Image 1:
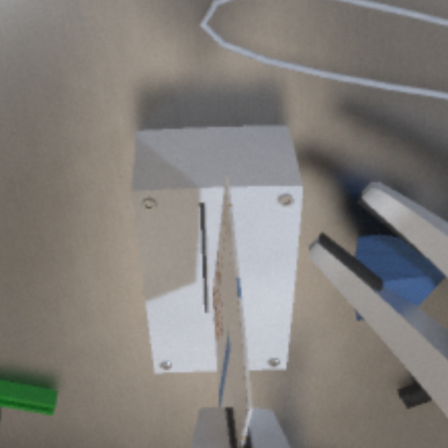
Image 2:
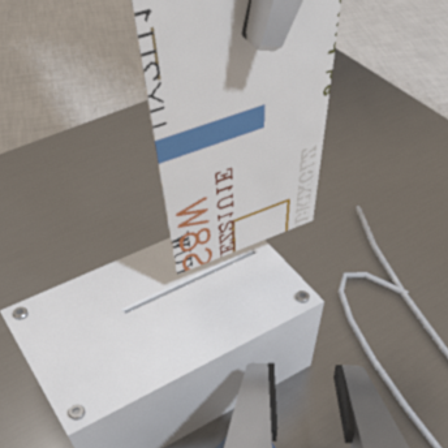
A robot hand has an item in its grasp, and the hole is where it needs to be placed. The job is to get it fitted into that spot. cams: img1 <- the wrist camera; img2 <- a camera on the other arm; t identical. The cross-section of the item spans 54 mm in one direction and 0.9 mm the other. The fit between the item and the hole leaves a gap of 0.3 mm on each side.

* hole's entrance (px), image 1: (204, 262)
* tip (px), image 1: (219, 239)
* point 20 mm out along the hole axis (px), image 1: (205, 301)
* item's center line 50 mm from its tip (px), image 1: (229, 356)
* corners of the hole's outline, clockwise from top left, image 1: (199, 205), (204, 205), (208, 312), (204, 312)
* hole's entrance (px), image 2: (192, 279)
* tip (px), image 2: (246, 246)
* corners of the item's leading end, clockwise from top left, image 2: (180, 271), (308, 220), (309, 222), (181, 273)
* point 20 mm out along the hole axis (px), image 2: (188, 237)
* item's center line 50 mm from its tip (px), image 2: (246, 114)
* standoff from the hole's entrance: 11 mm
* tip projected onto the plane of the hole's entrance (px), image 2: (246, 267)
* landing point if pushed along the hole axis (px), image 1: (218, 220)

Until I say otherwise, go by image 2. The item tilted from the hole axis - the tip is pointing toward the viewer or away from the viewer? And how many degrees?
away, 2°

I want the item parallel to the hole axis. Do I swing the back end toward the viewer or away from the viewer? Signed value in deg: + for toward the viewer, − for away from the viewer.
-2

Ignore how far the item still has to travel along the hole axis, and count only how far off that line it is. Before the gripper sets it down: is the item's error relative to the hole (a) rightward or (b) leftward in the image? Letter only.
a

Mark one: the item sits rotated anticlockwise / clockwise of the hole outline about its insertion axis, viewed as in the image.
clockwise

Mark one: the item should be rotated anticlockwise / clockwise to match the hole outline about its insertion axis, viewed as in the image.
anticlockwise

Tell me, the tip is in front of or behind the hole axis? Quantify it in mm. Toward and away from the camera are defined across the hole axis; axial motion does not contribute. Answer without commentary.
behind, 6 mm

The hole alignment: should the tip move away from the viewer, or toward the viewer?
toward

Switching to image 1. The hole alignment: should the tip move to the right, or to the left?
left

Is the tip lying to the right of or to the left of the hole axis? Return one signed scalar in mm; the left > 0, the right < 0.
-6
